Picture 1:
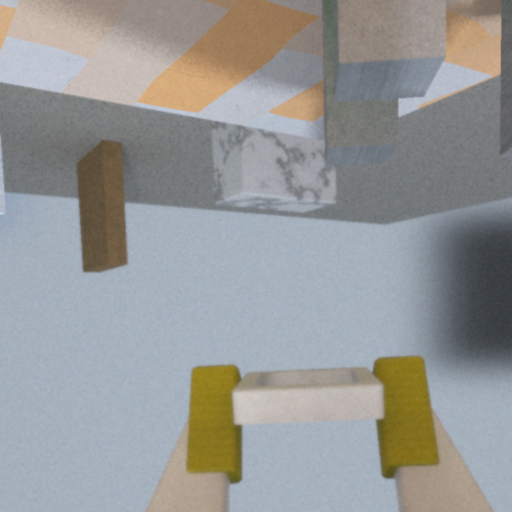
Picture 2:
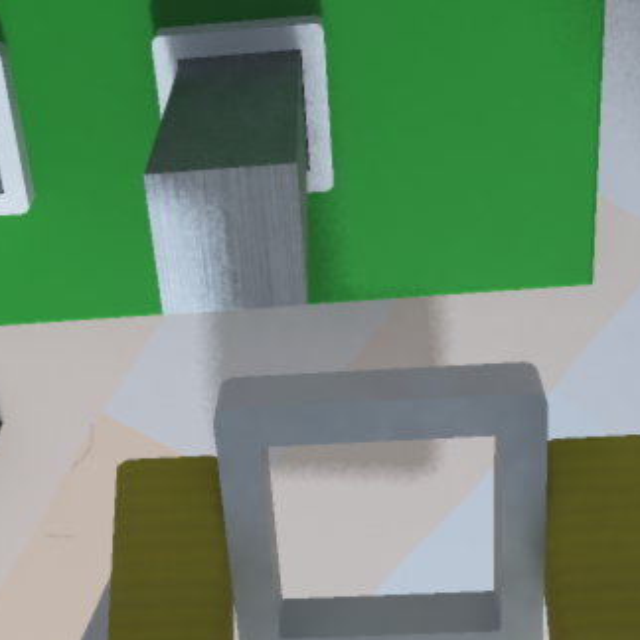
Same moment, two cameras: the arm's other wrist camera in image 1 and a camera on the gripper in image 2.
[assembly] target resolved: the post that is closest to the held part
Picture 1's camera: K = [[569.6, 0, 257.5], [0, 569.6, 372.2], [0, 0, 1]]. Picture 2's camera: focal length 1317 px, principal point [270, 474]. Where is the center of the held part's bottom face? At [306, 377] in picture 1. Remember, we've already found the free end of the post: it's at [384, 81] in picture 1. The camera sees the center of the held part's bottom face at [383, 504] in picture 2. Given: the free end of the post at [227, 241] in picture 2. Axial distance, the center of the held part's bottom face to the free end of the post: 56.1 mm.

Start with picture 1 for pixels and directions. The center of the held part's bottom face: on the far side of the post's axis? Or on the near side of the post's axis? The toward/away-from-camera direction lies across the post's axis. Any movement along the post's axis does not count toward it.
Near side
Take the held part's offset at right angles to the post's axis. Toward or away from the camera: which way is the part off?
Toward the camera
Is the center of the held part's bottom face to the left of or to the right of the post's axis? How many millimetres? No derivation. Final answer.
Left, 15.9 mm
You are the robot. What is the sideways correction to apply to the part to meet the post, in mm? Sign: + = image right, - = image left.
+15.9 mm
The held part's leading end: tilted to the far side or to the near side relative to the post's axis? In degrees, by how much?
Near side, 2°
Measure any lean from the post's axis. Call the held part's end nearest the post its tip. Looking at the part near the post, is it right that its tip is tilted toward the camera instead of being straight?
Yes
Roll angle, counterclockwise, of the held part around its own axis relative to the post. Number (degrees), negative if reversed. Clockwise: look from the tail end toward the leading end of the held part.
0
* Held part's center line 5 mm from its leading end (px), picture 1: [307, 402]
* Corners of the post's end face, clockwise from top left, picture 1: [339, 63], [446, 56], [423, 96], [333, 102]
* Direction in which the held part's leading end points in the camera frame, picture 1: [-0.06, -0.99, -0.12]
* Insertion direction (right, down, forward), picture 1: [-0.03, -1.00, -0.09]
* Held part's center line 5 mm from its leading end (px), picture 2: [384, 535]
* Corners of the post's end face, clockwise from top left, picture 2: [143, 174], [296, 163], [307, 304], [163, 314]
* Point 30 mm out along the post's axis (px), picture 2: [213, 348]
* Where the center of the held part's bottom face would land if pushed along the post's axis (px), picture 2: [360, 260]
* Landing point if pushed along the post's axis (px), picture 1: [299, 79]
